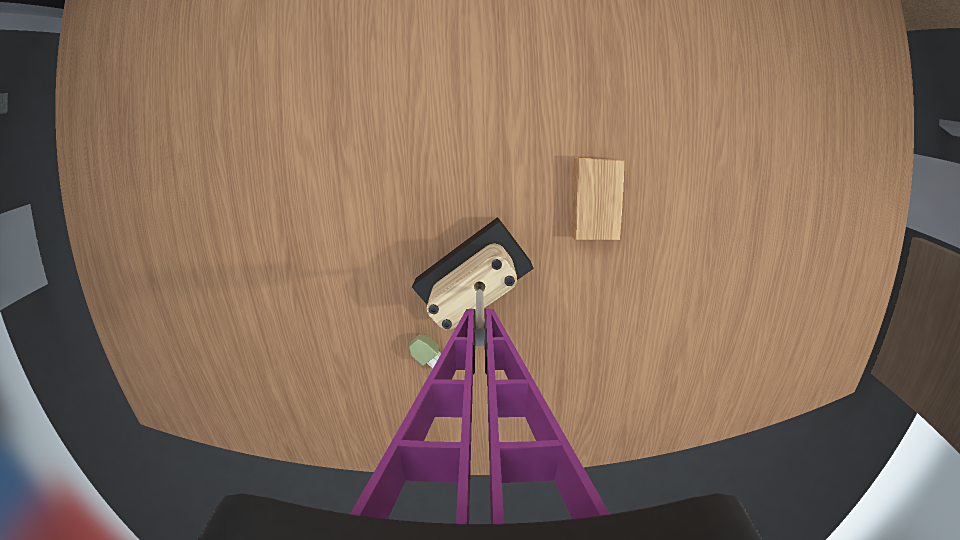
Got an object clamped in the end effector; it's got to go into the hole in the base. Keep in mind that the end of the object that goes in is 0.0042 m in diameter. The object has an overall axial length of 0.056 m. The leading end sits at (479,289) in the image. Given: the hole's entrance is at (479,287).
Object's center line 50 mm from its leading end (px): (479,331)
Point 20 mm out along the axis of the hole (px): (479,301)
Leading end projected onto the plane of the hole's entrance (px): (479,287)

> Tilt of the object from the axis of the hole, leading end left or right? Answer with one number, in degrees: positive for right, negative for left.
0
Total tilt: 0°
